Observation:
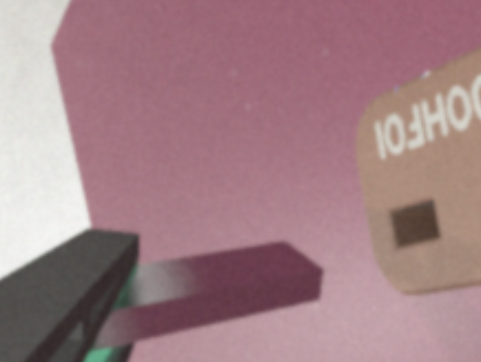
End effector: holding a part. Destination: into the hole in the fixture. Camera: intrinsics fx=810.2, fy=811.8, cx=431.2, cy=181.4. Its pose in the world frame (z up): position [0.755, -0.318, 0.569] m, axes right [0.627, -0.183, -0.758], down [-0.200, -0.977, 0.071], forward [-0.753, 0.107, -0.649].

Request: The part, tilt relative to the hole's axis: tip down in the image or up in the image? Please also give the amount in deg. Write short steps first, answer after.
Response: Tip at [302, 269]
20 mm back along its center line: [179, 293]
If it were straight, that would be at [179, 289]
The difference has a component of 3.8 px down in the image
At about 7.19 px/mm, that's 3.8 / 7.19 = 0.5 mm
Its back end leans asin(0.5 / 20) = 1° that way, so its tip points up in the image
So: Up, 1°

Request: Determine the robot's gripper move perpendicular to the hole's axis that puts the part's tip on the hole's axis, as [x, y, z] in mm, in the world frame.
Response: [1.5, 4.5, 0.0]

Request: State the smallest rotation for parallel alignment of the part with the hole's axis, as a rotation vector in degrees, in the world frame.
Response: [-2, 0, 0]

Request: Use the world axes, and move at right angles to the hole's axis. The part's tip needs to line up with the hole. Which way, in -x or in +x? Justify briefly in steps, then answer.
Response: Move down in the image ≈ -4.6 mm, along [-0.06, -1.00, 0.00]
Move away from the camera ≈ -1.3 mm, along [-1.00, 0.06, 0.00]
x: -4.6 × -0.06 + -1.3 × -1.0 = 1.6 mm
So: +x

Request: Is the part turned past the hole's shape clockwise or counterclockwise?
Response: clockwise

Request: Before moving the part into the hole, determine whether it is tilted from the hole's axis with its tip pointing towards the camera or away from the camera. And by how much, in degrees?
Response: 0°
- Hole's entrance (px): [412, 224]
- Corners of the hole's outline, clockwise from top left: [388, 212], [432, 199], [439, 237], [394, 247]
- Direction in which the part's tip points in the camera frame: [0.75, -0.10, 0.65]
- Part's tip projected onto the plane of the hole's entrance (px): [412, 251]
